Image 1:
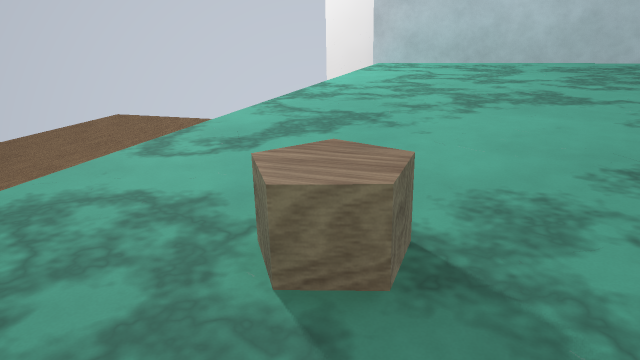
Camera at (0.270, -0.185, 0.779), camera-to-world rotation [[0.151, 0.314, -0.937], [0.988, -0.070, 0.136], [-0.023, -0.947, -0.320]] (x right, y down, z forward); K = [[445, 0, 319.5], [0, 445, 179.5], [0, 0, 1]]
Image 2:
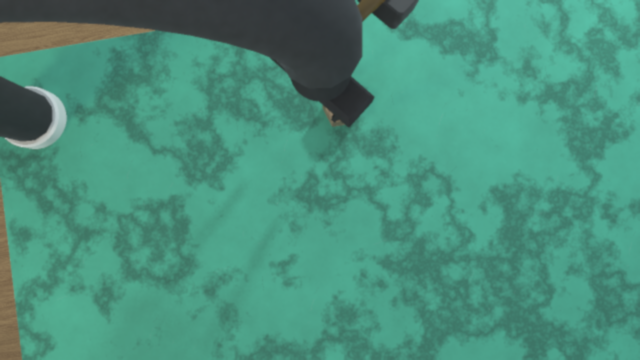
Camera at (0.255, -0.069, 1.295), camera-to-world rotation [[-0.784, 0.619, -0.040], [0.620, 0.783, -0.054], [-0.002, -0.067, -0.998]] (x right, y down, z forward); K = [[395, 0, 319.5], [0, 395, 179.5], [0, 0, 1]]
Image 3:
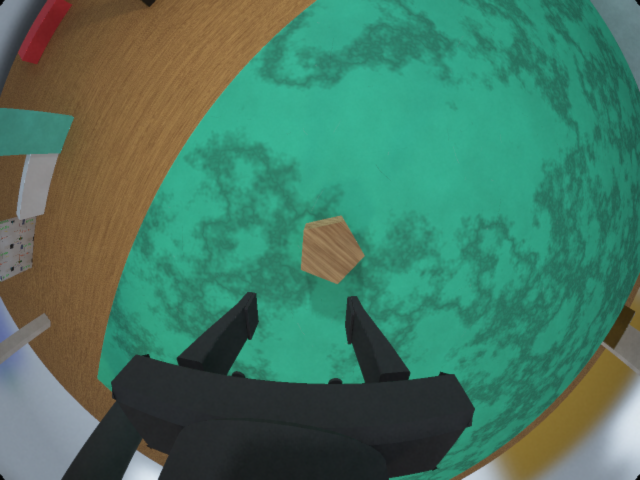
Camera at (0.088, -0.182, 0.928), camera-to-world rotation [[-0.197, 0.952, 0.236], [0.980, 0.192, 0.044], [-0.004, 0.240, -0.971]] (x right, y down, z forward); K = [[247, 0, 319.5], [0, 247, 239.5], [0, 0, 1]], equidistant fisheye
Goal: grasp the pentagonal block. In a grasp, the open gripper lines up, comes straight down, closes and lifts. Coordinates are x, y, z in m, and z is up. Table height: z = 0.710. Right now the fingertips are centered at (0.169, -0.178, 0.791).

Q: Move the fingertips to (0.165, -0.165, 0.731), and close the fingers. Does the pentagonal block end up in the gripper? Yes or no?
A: Yes

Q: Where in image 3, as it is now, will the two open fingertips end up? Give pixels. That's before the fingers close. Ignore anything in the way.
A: (288, 272) and (354, 274)

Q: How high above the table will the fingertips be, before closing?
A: 0.021 m
